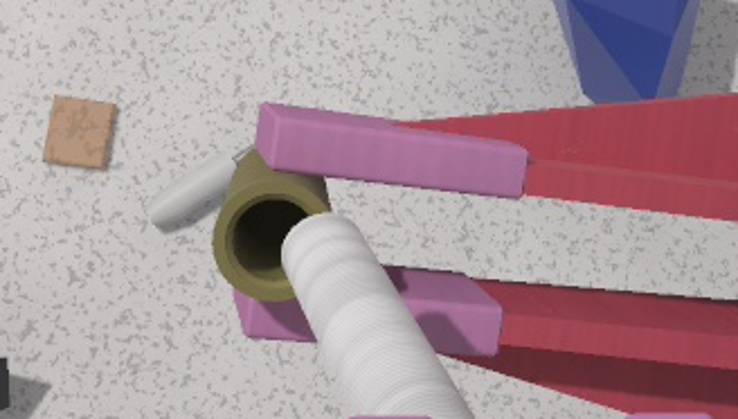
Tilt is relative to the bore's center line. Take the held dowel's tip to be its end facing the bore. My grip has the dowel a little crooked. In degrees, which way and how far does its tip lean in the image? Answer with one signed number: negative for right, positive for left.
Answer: 12.4°
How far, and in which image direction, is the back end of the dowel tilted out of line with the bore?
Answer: 12.4° to the right
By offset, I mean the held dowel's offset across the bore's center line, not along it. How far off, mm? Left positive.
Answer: -5.0 mm
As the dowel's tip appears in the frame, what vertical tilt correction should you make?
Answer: Tip tilted down
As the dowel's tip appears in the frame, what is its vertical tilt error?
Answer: Tip tilted up
